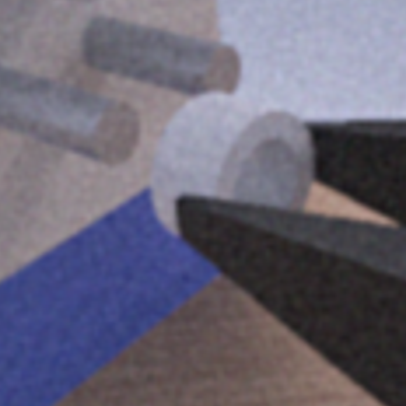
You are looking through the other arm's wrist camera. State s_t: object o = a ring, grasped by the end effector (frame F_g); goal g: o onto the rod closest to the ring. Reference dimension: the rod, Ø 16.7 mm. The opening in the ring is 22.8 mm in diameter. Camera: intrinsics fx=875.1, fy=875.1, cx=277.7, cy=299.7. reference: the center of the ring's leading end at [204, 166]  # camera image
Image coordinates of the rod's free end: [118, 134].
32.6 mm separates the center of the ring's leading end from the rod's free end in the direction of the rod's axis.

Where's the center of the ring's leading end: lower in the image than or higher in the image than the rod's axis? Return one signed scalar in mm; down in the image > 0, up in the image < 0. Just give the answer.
1
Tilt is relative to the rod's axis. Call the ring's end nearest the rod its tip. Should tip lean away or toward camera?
toward
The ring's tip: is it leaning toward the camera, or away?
away
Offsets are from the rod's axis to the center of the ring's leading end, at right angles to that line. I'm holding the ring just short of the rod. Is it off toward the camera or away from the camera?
It's off toward the camera.
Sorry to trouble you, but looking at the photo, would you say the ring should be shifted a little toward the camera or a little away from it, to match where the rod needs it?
away
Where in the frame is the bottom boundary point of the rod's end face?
[108, 165]
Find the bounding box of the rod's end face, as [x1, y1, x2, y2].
[94, 102, 140, 165]
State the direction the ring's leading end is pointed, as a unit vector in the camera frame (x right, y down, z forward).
[-0.77, -0.33, 0.54]
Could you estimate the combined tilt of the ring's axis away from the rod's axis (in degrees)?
3°
